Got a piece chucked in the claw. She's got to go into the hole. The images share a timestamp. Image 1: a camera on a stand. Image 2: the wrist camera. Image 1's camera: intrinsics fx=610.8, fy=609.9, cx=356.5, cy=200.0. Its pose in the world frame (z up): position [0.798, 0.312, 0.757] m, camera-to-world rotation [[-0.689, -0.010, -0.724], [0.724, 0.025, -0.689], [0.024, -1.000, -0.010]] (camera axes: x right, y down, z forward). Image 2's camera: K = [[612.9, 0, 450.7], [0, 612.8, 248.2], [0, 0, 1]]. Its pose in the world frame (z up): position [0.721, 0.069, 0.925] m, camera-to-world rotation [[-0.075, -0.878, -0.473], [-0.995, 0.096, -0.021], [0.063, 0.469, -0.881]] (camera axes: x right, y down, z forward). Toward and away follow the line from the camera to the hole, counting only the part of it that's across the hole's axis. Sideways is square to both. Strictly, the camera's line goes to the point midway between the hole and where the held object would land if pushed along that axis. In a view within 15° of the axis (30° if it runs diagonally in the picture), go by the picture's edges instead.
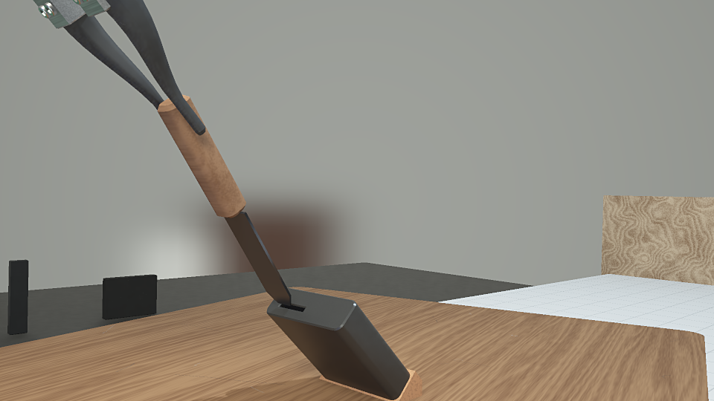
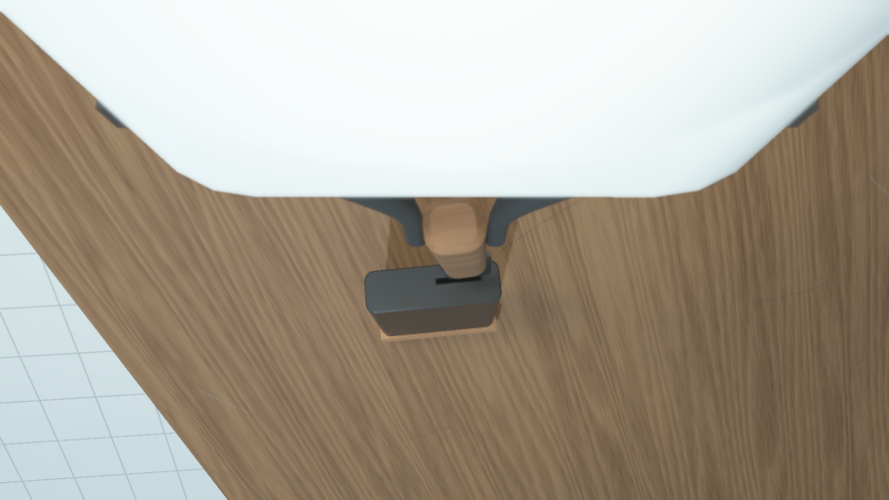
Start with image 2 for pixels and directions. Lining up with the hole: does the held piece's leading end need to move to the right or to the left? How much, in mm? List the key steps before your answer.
Tip at [470, 276], hole at [458, 278]
Gap along the axis ≈ 1.4 mm
Pushed straight in, it lands at [470, 277]
Its miss has a component of 11.3 px to the right
Scale that way ≈ 2.29 px/mm
Offset = 11.3 / 2.29 = 4.9 mm
Answer: left, 4.9 mm

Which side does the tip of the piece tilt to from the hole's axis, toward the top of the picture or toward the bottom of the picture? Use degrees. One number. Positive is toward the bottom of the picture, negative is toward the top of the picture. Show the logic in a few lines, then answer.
Tip at [470, 276]
50 mm back along its center line: [465, 262]
If it were straight, that would be at [473, 241]
The difference has a component of 20.9 px toward the bottom of the picture
At about 2.69 px/mm, that's 20.9 / 2.69 = 7.8 mm
Its back end leans asin(7.8 / 50) = 9° that way, so its tip points toward the top of the picture
Answer: -9

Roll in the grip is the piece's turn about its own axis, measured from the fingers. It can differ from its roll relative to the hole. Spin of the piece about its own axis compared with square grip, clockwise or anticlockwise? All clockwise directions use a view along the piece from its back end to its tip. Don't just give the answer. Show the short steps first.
Across its tip, its midline runs from [459, 277] to [481, 274]
Square in the fingers, that would run from [458, 276] to [481, 276]
So it's rolled about 8° anticlockwise
Answer: anticlockwise

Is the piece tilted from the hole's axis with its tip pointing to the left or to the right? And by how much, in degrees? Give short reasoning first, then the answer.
Tip at [470, 276]
50 mm back along its center line: [465, 262]
If it were straight, that would be at [473, 241]
The difference has a component of 7.5 px to the left
At about 2.81 px/mm, that's 7.5 / 2.81 = 2.7 mm
Its back end leans asin(2.7 / 50) = 3° that way, so its tip points to the right
Answer: right, 3°

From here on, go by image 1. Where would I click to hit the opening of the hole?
[291, 306]

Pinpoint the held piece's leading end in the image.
[284, 304]

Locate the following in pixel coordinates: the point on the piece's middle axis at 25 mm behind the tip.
[265, 269]

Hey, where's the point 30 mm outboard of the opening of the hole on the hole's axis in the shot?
[260, 270]

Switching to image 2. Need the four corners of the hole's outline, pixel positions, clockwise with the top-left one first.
[436, 277], [480, 273], [481, 279], [436, 283]

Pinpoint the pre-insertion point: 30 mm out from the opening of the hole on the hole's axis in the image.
[459, 259]

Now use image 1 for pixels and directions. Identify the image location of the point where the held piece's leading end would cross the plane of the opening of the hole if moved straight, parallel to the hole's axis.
[285, 305]

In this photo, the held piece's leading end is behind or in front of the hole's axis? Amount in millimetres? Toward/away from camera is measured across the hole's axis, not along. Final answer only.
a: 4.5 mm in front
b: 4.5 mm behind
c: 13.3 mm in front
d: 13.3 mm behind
b

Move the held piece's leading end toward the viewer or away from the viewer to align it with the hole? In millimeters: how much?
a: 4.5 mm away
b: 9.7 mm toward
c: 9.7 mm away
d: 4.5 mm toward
d
